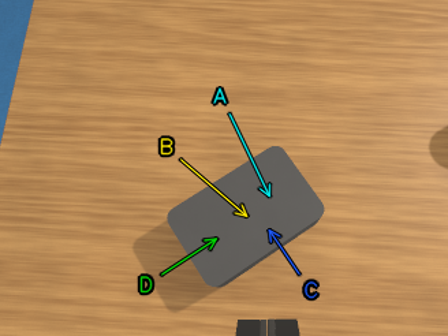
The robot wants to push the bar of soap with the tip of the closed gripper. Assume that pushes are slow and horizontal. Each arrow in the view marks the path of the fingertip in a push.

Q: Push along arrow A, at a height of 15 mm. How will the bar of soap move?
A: It slides, and turns clockwise by about 30° (seen from above).
